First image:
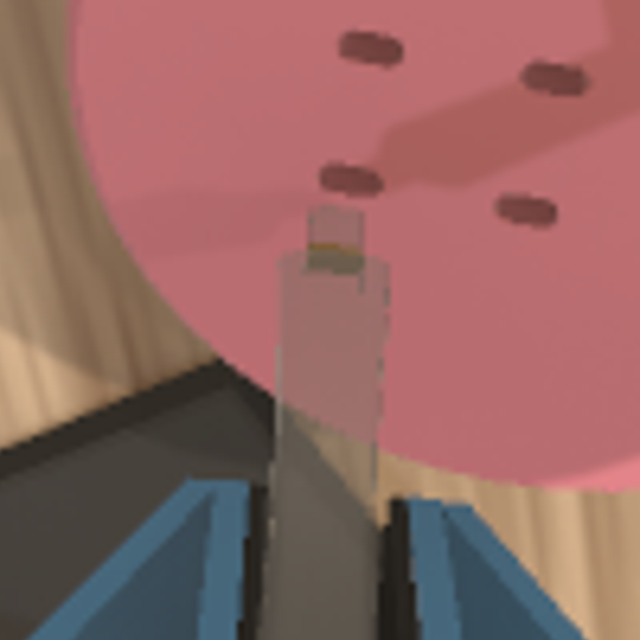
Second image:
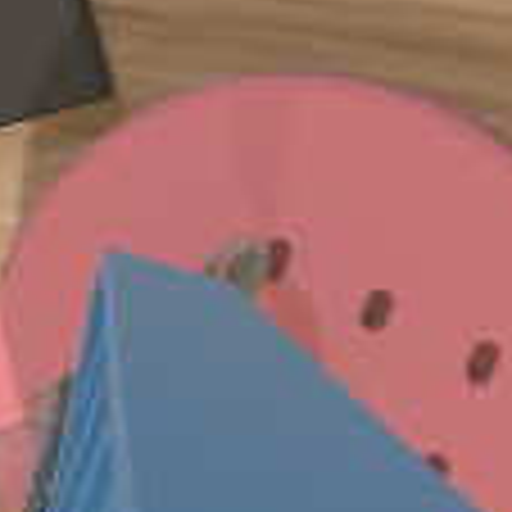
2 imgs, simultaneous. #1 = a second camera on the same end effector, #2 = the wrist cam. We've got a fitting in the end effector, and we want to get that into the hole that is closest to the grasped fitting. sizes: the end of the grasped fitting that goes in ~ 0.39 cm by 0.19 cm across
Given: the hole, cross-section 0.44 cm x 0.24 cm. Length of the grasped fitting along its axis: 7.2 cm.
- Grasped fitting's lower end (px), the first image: (337, 216)
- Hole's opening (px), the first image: (349, 181)
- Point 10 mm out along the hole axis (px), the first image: (333, 273)
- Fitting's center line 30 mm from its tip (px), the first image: (319, 578)
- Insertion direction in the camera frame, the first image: [0.13, -0.50, 0.86]
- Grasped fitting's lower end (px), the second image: (259, 256)
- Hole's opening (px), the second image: (274, 260)
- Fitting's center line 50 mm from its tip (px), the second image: (29, 460)
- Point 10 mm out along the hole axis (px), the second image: (254, 285)
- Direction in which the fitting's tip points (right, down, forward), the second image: [0.39, -0.06, 0.92]
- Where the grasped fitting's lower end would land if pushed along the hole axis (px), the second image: (264, 250)
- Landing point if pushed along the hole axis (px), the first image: (340, 195)
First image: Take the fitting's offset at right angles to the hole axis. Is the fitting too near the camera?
No
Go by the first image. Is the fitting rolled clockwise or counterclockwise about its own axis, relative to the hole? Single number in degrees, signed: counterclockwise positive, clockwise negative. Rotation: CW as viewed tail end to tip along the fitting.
1.7
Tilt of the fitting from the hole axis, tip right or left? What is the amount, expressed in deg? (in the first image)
Left, 5.3°
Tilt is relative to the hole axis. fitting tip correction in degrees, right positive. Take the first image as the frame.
5.3
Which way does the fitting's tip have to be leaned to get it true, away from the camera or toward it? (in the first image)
Away
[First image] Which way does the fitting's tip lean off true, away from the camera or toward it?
Toward
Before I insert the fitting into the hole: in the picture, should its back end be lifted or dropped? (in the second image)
Lifted
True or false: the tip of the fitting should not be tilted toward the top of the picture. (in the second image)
True
